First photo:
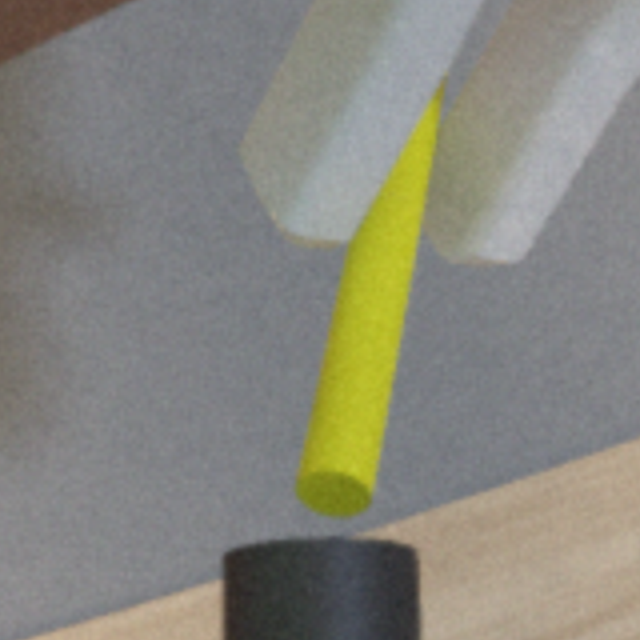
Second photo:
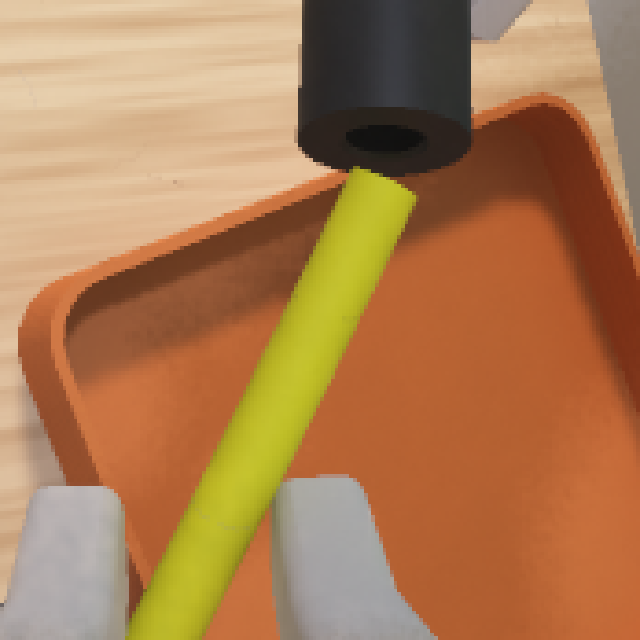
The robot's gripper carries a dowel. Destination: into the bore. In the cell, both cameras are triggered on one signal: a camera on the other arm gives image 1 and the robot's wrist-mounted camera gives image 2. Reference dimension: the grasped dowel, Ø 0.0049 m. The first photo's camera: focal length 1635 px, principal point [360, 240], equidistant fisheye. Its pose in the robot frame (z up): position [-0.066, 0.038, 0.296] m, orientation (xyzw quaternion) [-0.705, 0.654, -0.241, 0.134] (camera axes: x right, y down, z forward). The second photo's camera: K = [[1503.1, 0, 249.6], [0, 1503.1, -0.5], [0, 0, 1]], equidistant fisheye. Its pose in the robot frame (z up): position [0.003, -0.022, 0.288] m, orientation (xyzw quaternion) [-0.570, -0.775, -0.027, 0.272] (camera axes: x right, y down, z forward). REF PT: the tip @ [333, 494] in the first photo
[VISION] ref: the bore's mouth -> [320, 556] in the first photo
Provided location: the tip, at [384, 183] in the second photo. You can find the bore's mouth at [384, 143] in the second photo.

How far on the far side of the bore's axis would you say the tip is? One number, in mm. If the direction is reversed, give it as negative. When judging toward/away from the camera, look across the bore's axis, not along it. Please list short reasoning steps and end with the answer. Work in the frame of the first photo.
The first photo: tip at [333, 494], bore at [320, 556]
The second photo: tip at [384, 183], bore at [384, 143]
Let g be the gap along the axis, d the offset away from the first photo's camera, and s the offset to the right in the first photo
s ≈ 0.9 mm
In the first photo it looks 3.8 mm out along the axis: 0.98 g - 0.18 d = 3.8
In the second photo it looks 0.1 mm across the axis (right is positive): -0.66 d - 0.75 s = 0.1
Solving: g = 3.7 mm, d = -1.2 mm
=> -1.2
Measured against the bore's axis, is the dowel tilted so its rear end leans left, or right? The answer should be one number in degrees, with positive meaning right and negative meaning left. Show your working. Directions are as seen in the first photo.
Tip at [333, 494]
30 mm back along its center line: [396, 176]
If it were straight, that would be at [320, 65]
The difference has a component of 76.2 px right
At about 13.9 px/mm, that's 76.2 / 13.9 = 5.5 mm
Its rear end leans asin(5.5 / 30) = 11° that way, so its tip points left
=> +11
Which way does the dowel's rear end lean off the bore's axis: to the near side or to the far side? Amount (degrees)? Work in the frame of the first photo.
far side, 24°
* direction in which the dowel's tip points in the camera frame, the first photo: [-0.15, 0.69, -0.71]
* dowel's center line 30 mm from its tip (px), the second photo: [190, 580]
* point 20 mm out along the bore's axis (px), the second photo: [377, 422]
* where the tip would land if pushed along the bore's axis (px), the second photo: [385, 134]
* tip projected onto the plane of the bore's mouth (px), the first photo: [334, 552]
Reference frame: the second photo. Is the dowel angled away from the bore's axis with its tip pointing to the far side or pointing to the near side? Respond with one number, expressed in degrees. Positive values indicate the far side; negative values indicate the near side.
-12
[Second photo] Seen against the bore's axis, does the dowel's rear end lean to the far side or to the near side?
far side
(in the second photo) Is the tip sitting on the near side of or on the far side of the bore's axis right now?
near side
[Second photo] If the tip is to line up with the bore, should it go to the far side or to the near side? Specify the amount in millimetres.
far side, 1.5 mm
